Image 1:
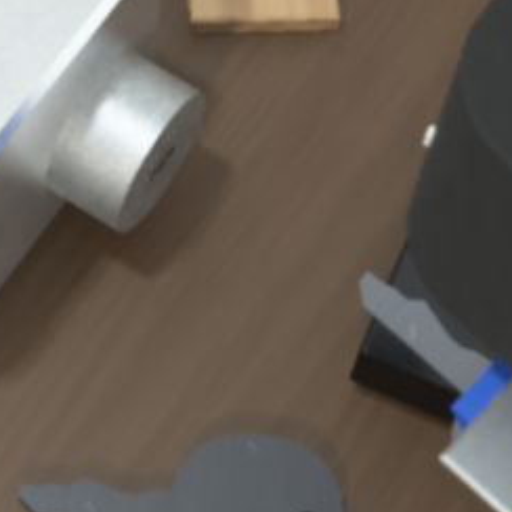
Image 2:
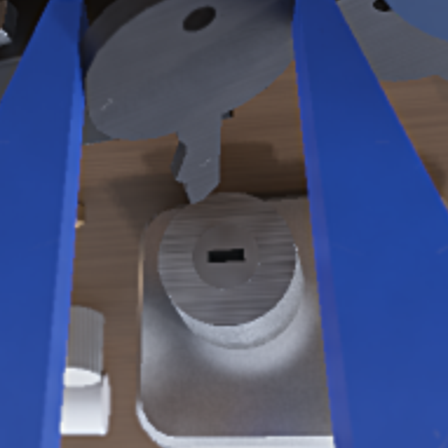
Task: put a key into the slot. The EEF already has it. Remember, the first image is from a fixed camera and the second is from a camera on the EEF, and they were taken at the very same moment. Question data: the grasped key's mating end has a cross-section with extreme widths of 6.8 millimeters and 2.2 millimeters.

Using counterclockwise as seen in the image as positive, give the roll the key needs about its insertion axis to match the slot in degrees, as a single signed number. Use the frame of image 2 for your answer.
-24
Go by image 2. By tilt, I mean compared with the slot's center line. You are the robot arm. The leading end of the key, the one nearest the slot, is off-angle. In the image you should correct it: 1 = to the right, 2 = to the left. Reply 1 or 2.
1
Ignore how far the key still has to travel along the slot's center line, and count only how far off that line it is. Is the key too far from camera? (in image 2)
No
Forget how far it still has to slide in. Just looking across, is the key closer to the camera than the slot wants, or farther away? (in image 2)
closer
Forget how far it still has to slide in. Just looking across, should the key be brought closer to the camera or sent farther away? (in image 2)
farther away
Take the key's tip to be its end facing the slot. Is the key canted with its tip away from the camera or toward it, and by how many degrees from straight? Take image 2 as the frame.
Tip away from the camera, 4°
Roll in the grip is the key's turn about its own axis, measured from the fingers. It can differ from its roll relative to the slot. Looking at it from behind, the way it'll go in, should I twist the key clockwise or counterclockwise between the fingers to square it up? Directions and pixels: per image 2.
clockwise
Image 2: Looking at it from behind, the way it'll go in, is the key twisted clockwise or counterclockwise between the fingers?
counterclockwise
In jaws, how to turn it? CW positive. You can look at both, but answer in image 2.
+24°
